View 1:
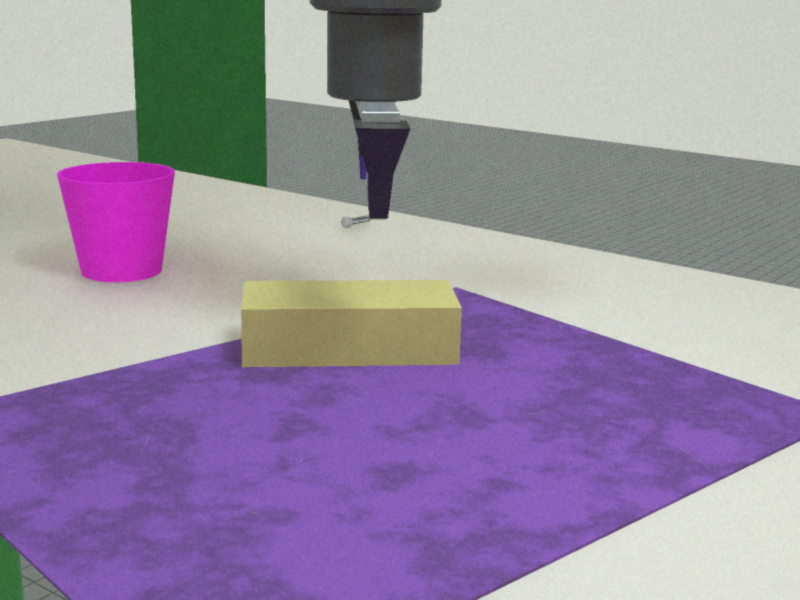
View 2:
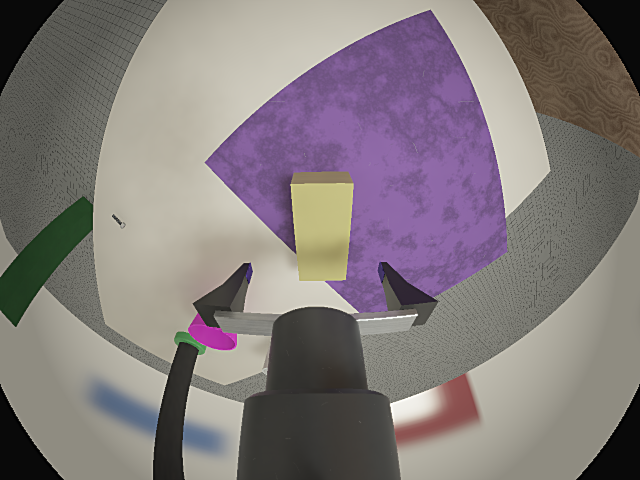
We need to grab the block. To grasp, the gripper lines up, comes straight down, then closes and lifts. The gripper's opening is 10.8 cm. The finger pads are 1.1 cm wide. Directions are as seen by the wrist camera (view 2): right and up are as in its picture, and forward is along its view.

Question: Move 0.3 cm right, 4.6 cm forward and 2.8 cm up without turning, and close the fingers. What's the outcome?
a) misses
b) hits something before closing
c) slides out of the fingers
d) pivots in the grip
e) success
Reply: a

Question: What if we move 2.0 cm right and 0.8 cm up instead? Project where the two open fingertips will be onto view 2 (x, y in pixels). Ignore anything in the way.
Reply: [274, 258] and [400, 256]

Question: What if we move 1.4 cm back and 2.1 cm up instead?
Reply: [246, 242] and [383, 241]

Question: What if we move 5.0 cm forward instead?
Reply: [265, 261] and [366, 260]

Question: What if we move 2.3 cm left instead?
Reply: [227, 266] and [351, 266]
